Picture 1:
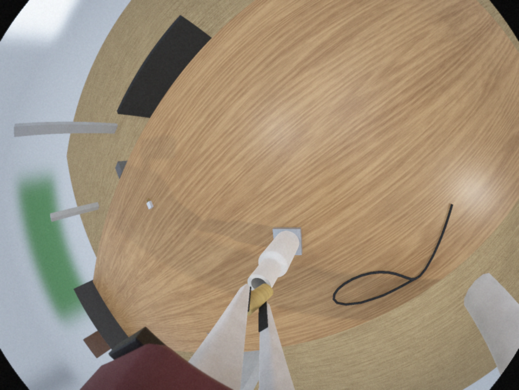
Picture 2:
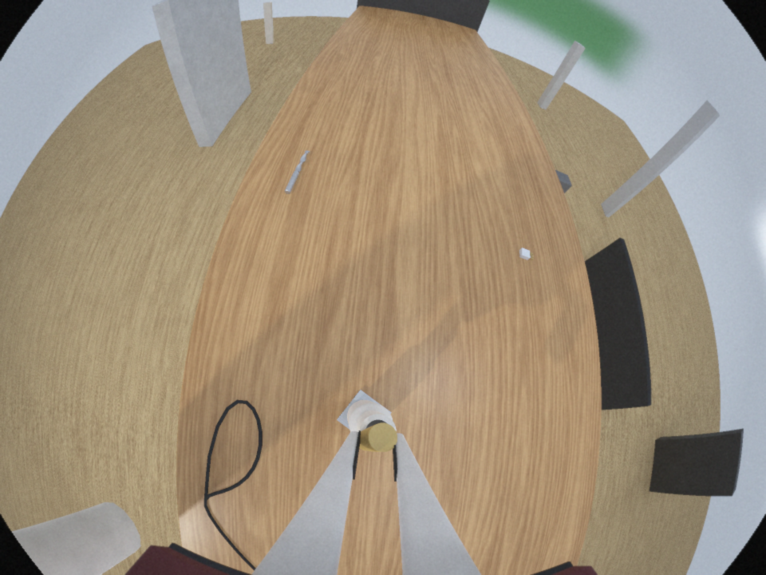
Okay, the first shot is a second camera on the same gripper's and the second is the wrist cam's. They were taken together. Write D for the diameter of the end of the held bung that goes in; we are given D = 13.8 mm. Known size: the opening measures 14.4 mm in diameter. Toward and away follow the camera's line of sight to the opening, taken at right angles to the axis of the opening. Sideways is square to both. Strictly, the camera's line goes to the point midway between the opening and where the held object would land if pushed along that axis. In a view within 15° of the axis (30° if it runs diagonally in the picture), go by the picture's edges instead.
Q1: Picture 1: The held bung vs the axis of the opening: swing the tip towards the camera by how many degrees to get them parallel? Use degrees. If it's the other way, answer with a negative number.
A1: -7.8
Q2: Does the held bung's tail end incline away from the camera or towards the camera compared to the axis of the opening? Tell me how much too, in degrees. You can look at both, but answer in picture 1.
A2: 7.8° away
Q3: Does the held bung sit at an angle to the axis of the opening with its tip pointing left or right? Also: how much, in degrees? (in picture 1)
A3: 15.4° right
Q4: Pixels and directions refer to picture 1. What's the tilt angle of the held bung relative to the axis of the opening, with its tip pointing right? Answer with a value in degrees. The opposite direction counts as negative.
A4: 15.4
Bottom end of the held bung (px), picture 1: [267, 289]
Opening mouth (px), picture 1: [259, 284]
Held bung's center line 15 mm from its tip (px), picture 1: [255, 299]
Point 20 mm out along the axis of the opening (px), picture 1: [248, 299]
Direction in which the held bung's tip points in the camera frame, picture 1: [0.64, -0.15, 0.76]
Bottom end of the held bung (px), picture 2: [366, 440]
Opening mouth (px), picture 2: [377, 431]
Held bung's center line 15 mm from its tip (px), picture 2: [375, 438]
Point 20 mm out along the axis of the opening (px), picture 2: [383, 437]
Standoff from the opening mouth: 2.0 mm
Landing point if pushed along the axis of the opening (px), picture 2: [366, 439]
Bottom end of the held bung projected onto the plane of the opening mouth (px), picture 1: [268, 288]
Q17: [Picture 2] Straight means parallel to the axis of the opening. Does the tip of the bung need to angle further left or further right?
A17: Further right
